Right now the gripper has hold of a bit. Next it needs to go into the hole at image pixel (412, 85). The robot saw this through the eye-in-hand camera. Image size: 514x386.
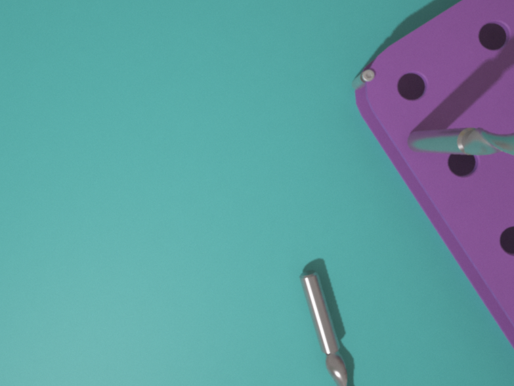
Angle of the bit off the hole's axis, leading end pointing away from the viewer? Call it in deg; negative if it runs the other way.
-6
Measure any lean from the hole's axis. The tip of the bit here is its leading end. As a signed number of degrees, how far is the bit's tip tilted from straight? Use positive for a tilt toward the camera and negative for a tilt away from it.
+6°
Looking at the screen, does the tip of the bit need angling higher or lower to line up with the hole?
Lower
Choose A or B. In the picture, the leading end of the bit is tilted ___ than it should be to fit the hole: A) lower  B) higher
B
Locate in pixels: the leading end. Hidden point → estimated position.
(417, 141)
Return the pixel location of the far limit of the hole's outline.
(426, 81)
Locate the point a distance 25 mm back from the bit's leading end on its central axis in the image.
(453, 141)
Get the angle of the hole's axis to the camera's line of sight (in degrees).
20
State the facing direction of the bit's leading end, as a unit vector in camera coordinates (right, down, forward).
[0.00, -0.03, 1.00]
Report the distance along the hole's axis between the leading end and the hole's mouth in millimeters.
0.6 mm
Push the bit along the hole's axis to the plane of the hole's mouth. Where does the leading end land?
(416, 141)
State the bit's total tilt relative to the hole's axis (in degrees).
7
